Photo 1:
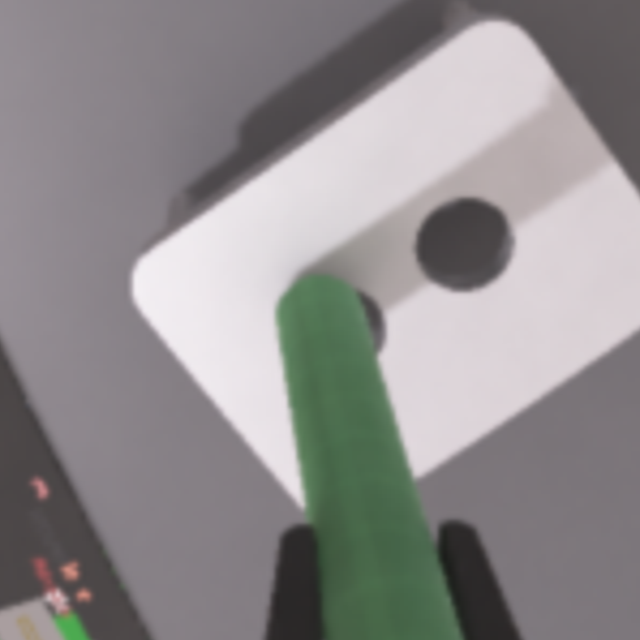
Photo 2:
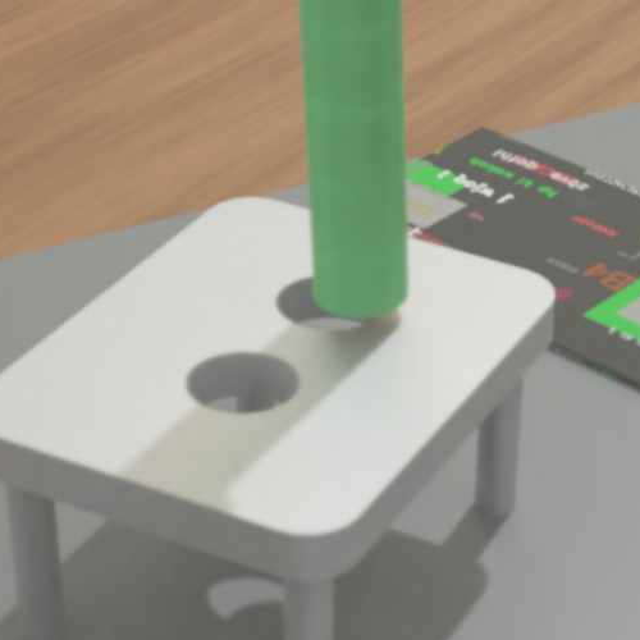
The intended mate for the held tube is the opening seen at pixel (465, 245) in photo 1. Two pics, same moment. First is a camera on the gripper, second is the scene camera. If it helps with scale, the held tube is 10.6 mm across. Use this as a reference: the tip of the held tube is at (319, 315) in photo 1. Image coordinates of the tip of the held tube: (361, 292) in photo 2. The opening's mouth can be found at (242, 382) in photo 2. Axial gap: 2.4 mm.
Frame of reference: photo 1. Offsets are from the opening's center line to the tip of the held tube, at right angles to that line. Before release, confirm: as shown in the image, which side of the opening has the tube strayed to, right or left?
Left
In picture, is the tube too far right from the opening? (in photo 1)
No
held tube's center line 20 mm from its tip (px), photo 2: (355, 129)
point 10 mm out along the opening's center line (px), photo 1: (476, 273)
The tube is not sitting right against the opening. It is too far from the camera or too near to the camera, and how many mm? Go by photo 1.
Too far from the camera, by 3 mm.
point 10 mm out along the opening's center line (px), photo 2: (240, 300)
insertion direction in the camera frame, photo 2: [-0.05, 0.82, 0.57]
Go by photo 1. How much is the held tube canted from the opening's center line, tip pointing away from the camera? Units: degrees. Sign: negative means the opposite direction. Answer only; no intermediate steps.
-1.4
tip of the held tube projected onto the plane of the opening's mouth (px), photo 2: (361, 311)
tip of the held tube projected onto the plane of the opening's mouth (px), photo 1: (318, 308)
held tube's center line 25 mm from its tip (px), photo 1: (339, 405)
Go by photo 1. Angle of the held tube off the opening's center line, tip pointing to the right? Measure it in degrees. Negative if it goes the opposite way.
-2.0
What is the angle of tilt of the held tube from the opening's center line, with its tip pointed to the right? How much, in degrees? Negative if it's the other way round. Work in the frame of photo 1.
-2.0
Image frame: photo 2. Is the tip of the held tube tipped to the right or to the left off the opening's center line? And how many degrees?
right, 2.5°
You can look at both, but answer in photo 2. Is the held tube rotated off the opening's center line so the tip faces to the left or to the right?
right
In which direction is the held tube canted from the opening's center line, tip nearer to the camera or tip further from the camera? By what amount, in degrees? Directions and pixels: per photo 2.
further, 0.2°
